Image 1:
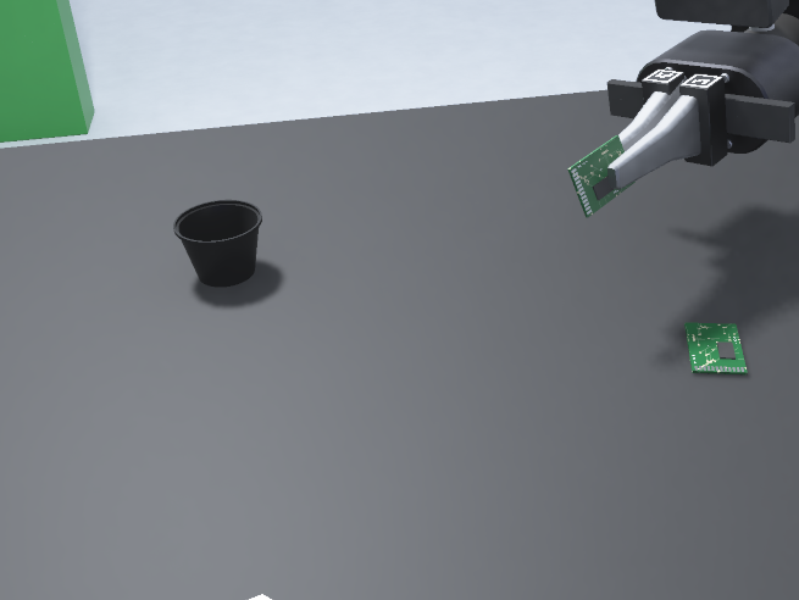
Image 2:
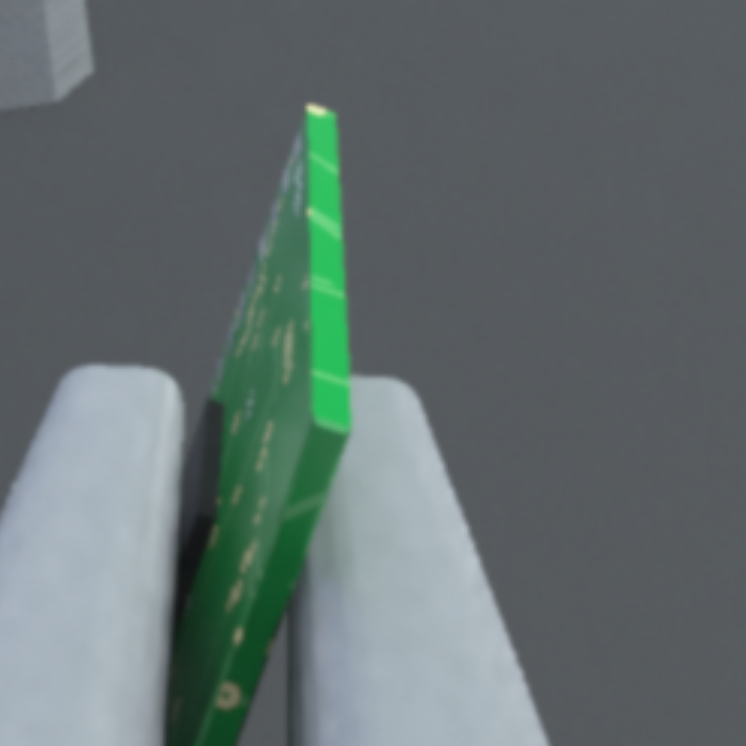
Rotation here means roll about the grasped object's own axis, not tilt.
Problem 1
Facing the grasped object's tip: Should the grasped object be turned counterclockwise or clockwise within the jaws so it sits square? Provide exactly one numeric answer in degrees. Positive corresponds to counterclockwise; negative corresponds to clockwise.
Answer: -16
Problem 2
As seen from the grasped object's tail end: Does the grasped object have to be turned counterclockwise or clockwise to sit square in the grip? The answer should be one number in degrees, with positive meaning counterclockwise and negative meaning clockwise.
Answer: 16
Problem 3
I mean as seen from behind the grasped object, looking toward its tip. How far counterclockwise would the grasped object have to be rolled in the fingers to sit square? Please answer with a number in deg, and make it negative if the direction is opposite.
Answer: 16
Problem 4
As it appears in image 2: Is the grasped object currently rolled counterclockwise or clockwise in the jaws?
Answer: Clockwise
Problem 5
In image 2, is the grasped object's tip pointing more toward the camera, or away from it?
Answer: Away
